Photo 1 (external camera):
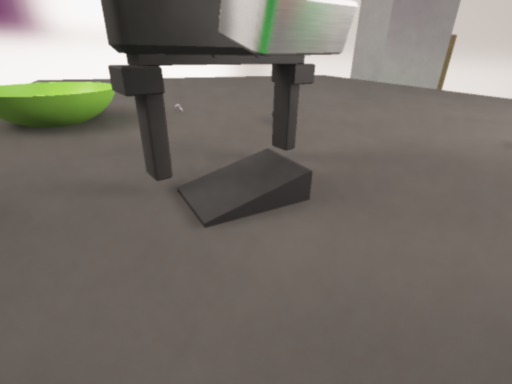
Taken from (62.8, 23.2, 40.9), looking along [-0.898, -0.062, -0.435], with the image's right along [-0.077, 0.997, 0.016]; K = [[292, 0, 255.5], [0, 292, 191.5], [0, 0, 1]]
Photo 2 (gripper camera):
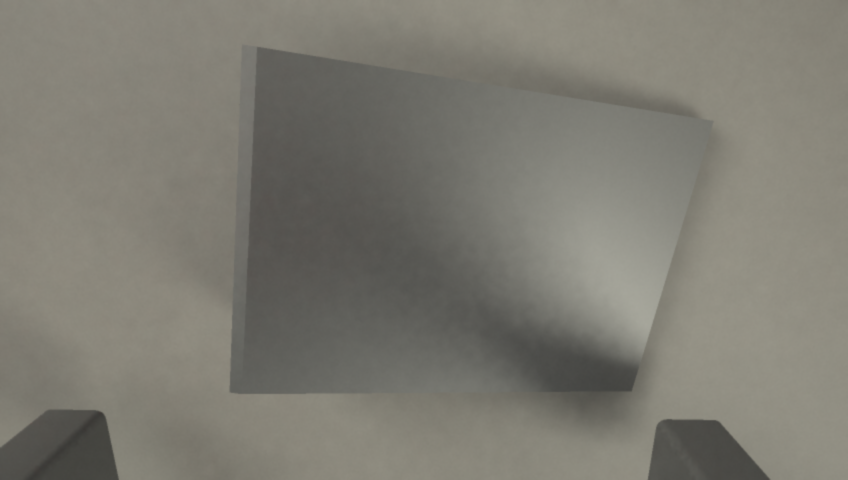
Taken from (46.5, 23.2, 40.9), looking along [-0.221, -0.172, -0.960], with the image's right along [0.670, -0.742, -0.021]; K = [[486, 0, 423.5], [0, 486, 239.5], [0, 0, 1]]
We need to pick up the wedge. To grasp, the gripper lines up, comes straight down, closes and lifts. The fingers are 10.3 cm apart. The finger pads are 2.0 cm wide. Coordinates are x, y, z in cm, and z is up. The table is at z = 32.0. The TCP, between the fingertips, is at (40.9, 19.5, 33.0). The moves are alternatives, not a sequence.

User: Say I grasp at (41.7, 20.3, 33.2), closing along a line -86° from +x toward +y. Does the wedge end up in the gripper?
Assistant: No.

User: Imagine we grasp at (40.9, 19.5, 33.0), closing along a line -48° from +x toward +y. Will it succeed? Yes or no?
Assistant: No
